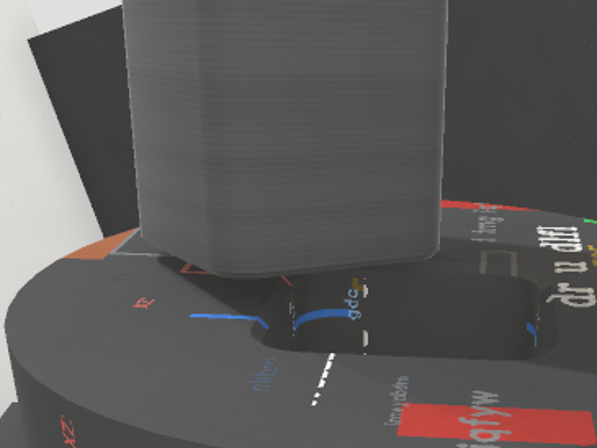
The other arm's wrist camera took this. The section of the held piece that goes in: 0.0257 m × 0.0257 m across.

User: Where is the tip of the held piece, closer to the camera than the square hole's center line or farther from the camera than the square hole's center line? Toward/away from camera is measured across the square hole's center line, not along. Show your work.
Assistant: Tip at (287, 248), square hole at (410, 302)
Gap along the axis ≈ 1.7 mm
Pushed straight in, it lands at (288, 263)
Its miss has a component of 38.7 px farther from the camera
Scale that way ≈ 3.09 px/mm
Offset = 38.7 / 3.09 = 12.5 mm
Answer: Farther

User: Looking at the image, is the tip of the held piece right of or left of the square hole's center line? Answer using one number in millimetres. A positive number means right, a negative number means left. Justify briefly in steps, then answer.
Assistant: Tip at (287, 248), square hole at (410, 302)
Gap along the axis ≈ 1.7 mm
Pushed straight in, it lands at (288, 263)
Its miss has a component of 121.6 px left
Scale that way ≈ 9.72 px/mm
Offset = 121.6 / 9.72 = 12.5 mm
Answer: -12.5

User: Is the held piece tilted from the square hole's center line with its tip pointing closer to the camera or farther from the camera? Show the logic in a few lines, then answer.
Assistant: Tip at (287, 248)
20 mm back along its center line: (282, 44)
If it were straight, that would be at (279, 45)
The difference has a component of 2.6 px farther from the camera
At about 1.29 px/mm, that's 2.6 / 1.29 = 2.0 mm
Its tail end leans asin(2.0 / 20) = 6° that way, so its tip points closer to the camera
Answer: Closer

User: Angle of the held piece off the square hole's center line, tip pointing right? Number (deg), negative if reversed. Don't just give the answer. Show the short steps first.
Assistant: Tip at (287, 248)
20 mm back along its center line: (282, 44)
If it were straight, that would be at (279, 45)
The difference has a component of 2.0 px right
At about 10.21 px/mm, that's 2.0 / 10.21 = 0.2 mm
Its tail end leans asin(0.2 / 20) = 1° that way, so its tip points left
Answer: -1

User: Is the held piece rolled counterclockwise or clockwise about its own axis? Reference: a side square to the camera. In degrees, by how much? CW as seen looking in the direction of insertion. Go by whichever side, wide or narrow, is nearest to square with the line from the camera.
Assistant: Counterclockwise, 27°
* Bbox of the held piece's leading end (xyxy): [138, 222, 445, 281]
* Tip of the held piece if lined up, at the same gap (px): (410, 285)
